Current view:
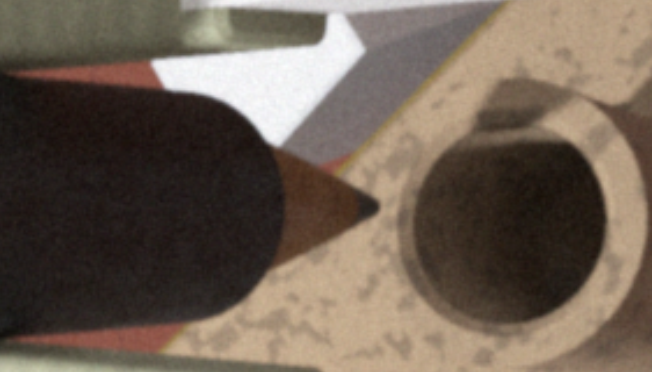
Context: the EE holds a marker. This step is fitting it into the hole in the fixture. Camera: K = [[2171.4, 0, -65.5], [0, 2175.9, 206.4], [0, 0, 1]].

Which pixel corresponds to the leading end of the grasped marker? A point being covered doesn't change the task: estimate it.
(371, 206)
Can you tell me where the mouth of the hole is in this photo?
(502, 221)
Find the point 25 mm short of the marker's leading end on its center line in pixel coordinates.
(227, 206)
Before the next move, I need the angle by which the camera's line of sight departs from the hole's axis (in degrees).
23
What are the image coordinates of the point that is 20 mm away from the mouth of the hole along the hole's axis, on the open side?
(395, 197)
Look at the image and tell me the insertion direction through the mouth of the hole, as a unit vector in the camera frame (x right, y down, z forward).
[0.61, 0.09, 0.79]
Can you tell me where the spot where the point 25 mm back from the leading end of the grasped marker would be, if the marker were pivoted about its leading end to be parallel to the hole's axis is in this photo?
(217, 174)
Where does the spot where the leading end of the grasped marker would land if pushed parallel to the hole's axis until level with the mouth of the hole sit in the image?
(408, 214)
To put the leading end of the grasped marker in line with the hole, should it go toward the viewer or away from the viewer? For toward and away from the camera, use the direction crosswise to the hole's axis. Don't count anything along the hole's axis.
toward
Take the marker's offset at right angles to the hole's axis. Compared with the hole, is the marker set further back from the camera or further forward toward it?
Further back
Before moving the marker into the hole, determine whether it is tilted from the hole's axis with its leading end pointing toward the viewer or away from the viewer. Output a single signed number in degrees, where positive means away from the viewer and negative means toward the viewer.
3
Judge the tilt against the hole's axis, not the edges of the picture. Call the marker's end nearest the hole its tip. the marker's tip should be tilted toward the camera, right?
yes
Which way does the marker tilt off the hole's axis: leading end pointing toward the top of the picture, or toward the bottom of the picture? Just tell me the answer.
up
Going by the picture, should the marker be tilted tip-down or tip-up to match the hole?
tip-down
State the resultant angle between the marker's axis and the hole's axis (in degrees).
6
